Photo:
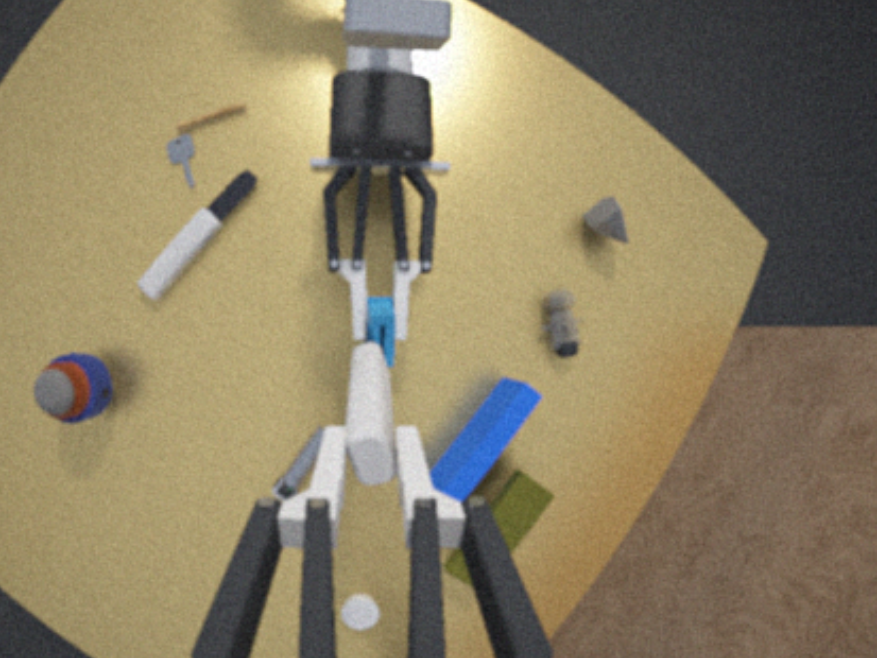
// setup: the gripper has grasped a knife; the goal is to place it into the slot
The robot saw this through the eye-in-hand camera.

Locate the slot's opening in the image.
(382, 341)
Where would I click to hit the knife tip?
(371, 331)
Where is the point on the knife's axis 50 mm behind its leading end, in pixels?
(371, 363)
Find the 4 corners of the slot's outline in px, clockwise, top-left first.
(380, 325), (385, 325), (384, 357), (379, 357)
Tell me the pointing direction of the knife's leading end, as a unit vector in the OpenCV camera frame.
[-0.01, -0.41, 0.91]
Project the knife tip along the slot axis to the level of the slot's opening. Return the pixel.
(370, 331)
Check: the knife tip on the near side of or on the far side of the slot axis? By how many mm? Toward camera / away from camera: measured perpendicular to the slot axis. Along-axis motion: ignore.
near side, 8 mm
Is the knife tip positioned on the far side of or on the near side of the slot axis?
near side
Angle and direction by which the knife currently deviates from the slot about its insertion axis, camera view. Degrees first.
20° counterclockwise
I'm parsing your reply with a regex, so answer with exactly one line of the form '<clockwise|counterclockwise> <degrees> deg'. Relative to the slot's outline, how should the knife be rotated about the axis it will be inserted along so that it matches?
clockwise 20 deg
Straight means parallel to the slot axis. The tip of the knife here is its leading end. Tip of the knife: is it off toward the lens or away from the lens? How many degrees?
Away from the lens, 2°
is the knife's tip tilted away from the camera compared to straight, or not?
yes
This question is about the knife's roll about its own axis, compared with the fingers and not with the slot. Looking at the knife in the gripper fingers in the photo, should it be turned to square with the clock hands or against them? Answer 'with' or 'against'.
with
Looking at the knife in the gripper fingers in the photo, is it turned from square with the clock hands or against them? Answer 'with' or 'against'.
against
